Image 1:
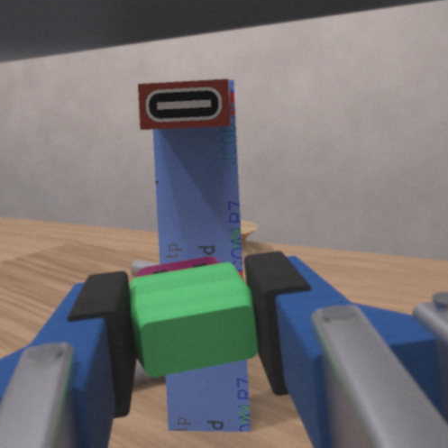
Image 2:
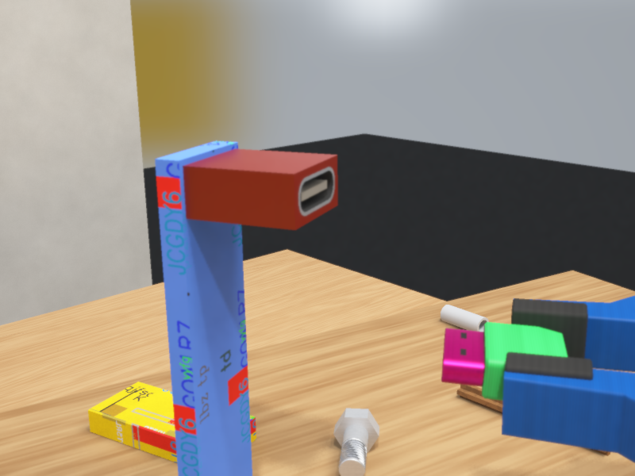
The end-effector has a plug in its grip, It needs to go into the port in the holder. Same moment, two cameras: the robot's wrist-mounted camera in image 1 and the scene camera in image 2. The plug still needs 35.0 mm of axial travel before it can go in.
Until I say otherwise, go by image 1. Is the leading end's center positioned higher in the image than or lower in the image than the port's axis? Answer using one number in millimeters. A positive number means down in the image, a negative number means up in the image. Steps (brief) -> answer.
Leading end at (179, 276), port at (183, 104)
Gap along the axis ≈ 35.0 mm
Pushed straight in, it lands at (192, 237)
Its miss has a component of 132.8 px down in the image
Scale that way ≈ 3.22 px/mm
Offset = 132.8 / 3.22 = 41.2 mm
Final answer: +41.2
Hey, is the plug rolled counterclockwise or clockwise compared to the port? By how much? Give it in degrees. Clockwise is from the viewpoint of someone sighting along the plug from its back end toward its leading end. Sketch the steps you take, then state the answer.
Across its leading end, its midline runs from (135, 283) to (221, 268)
Matched to the port, that would run from (134, 280) to (221, 271)
So it's rolled about 4° counterclockwise
Final answer: Counterclockwise, 4°
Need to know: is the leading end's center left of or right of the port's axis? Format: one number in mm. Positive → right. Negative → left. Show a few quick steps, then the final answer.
Leading end at (179, 276), port at (183, 104)
Gap along the axis ≈ 35.0 mm
Pushed straight in, it lands at (192, 237)
Its miss has a component of 8.7 px right
Scale that way ≈ 3.22 px/mm
Offset = 8.7 / 3.22 = 2.7 mm
Final answer: +2.7
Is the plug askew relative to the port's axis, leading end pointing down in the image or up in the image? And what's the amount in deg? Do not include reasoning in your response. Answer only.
Up, 2°
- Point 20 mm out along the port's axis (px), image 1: (175, 103)
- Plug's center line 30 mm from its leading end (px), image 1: (199, 340)
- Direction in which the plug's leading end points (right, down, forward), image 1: [-0.14, -0.07, 0.99]
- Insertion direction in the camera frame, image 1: [0.10, -0.03, 0.99]
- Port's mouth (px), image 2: (317, 190)
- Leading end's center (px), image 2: (443, 354)
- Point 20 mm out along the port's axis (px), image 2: (389, 196)
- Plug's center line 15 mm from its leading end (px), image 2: (501, 360)
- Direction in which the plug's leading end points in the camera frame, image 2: [-0.98, -0.08, 0.17]
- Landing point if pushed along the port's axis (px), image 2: (320, 334)
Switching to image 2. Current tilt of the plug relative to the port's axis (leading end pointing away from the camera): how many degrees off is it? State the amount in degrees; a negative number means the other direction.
-14
